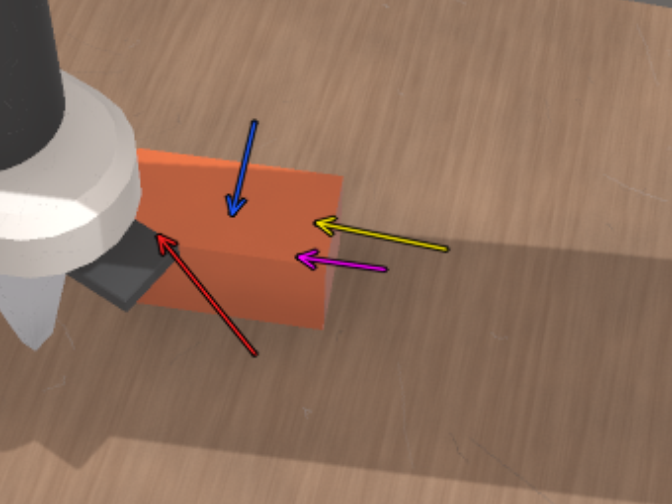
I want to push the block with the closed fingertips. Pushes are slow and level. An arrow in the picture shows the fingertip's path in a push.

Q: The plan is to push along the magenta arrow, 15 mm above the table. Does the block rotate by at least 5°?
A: No.
